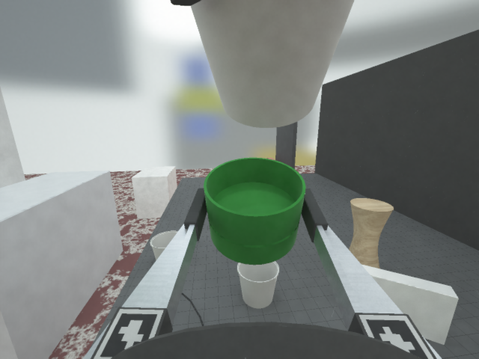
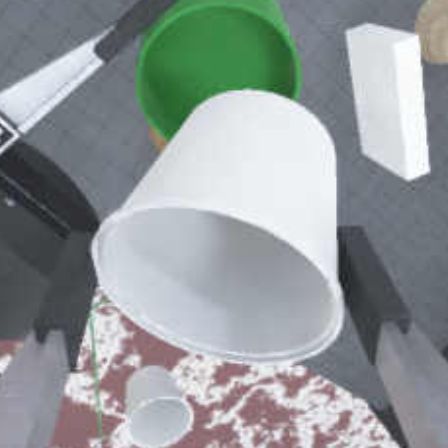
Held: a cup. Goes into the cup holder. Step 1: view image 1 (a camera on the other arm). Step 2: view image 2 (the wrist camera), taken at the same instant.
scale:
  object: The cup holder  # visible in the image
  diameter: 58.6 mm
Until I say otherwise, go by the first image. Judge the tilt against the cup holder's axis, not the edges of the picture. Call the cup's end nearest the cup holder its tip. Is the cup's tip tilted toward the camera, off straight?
No.

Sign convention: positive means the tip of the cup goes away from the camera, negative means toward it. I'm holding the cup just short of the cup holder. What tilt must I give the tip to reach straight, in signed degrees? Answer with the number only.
-20

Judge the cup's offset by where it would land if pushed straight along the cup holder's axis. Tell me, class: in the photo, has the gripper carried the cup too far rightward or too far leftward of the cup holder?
It has carried it too far rightward.

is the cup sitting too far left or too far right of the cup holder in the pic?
too far right

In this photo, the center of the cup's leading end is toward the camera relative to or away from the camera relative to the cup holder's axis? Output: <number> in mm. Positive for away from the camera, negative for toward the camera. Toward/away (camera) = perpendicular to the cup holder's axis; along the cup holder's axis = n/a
7.6

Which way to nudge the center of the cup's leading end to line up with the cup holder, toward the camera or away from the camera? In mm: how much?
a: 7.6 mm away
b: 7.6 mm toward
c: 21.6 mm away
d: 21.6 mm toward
b
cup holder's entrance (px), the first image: [253, 181]
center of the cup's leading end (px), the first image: [267, 97]
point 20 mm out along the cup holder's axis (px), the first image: [254, 152]
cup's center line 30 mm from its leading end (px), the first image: [269, 31]
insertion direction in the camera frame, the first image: [0.02, 0.83, 0.56]
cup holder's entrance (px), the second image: [218, 85]
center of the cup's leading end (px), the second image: [256, 155]
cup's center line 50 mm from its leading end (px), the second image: [213, 286]
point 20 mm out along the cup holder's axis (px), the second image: [220, 111]
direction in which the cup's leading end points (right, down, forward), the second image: [0.28, -0.71, 0.64]
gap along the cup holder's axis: 47.6 mm
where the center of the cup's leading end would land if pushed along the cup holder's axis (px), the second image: [244, 86]
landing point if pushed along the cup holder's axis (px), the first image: [263, 174]

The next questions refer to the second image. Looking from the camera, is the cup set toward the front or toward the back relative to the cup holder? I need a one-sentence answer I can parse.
It is set toward the back.

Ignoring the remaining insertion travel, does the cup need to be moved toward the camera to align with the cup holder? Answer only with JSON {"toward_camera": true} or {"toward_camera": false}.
{"toward_camera": true}
